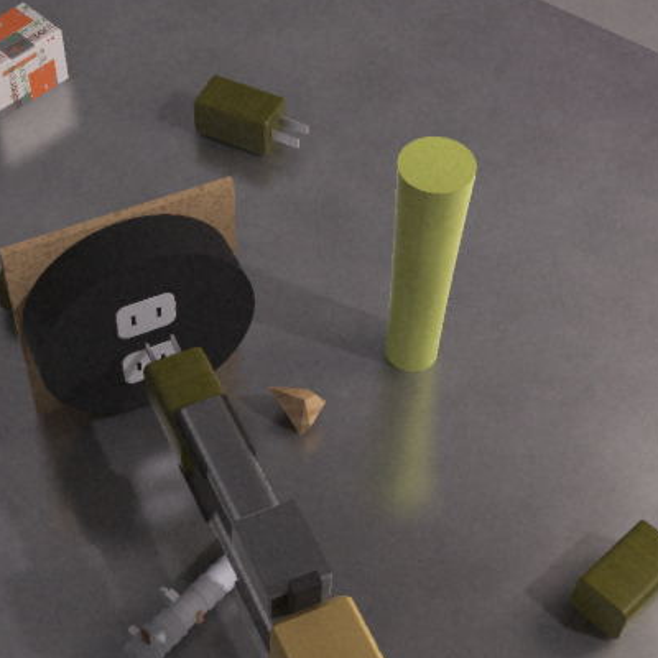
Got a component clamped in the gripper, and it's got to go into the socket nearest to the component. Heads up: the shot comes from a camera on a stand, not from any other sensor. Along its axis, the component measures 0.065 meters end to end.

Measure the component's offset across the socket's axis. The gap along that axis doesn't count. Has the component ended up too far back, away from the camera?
Yes
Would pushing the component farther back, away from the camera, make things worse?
Yes
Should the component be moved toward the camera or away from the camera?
toward the camera
